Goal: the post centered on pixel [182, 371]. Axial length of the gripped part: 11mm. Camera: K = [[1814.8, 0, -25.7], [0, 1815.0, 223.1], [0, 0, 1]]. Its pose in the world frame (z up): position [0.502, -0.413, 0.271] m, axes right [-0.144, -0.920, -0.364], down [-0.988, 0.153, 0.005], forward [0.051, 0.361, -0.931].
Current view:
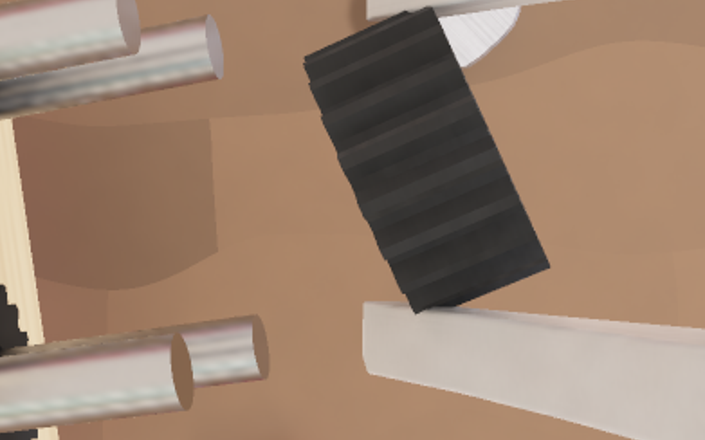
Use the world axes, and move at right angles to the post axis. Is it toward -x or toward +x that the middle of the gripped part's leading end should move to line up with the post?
-x
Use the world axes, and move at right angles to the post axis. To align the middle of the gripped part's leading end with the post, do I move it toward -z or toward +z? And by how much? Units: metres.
-z, 0.0004 m
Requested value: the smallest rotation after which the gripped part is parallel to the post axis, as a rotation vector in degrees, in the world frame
[-4, 0, -15]
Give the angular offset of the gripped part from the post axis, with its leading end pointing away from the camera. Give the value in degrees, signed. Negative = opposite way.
-4
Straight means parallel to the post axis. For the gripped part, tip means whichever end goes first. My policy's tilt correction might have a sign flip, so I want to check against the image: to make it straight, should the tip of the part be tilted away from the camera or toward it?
The tip should be tilted away from the camera.
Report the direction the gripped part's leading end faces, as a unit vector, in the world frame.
[-0.25, 0.96, 0.07]
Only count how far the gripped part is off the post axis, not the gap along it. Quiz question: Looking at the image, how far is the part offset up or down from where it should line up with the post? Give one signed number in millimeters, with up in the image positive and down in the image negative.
+13.6 mm
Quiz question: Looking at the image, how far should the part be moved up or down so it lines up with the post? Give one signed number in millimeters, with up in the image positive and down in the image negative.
-13.6 mm
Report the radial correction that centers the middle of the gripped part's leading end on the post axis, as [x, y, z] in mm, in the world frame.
[-13.6, 0.0, -0.4]
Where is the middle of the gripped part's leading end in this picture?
(363, 187)
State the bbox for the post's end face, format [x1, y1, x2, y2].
[170, 332, 193, 410]
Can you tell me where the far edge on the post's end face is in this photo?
(192, 368)
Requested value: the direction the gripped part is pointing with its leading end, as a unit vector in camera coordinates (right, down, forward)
[-0.88, 0.40, 0.27]
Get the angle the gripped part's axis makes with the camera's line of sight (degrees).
86°
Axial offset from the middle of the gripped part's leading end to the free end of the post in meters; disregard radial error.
0.0183 m
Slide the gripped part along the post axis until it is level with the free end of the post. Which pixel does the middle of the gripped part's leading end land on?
(158, 220)
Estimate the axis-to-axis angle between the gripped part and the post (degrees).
15°
